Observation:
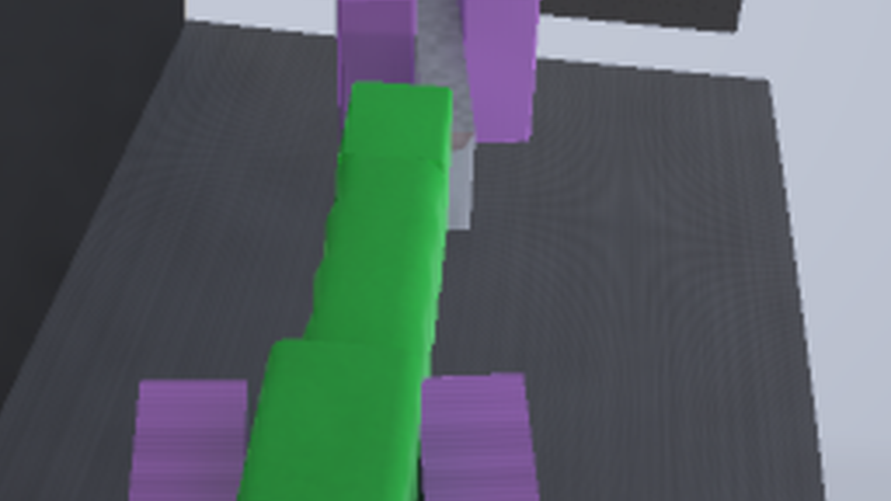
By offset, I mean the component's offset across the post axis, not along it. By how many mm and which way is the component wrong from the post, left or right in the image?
4.0 mm left
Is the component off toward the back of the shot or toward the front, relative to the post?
Toward the front
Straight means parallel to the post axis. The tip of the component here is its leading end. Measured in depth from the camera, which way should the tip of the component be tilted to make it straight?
Toward the camera
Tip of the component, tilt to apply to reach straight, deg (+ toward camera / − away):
2°
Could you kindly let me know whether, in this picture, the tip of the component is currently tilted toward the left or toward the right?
The tip is tilted toward the right.
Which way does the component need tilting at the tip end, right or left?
Left
